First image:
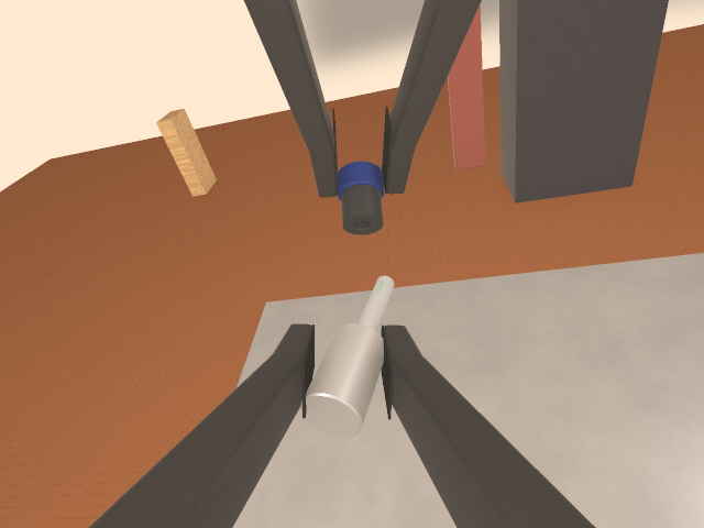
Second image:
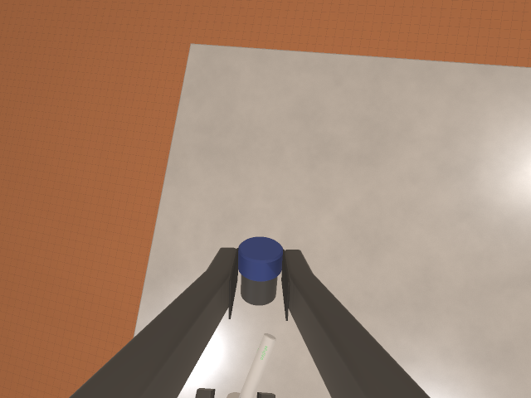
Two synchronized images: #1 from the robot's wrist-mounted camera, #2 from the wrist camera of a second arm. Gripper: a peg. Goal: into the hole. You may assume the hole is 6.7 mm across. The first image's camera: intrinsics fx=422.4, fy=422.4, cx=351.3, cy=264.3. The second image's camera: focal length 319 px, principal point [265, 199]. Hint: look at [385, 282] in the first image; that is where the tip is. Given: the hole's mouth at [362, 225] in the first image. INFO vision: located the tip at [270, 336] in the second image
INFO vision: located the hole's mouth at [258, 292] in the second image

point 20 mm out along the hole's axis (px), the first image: [366, 272]
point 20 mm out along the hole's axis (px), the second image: [256, 325]
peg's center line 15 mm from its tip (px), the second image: [258, 366]
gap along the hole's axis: 24.7 mm
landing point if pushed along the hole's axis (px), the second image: [273, 295]
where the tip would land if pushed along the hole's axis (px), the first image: [380, 222]

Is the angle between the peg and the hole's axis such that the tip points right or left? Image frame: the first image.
right

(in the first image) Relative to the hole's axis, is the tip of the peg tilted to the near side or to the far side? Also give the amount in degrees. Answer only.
33.5° to the far side

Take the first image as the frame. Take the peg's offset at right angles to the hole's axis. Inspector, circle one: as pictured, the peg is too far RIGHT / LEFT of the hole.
Right

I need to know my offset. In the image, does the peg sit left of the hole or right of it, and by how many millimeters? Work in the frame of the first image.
Right of it, 6.9 mm
